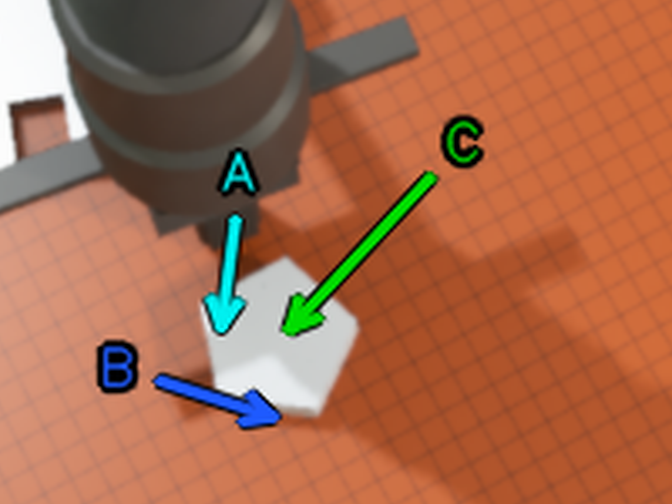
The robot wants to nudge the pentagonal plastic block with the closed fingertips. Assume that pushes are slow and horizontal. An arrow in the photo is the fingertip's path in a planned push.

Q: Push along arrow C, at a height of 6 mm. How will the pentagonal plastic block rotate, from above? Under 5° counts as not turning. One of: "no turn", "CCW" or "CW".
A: no turn
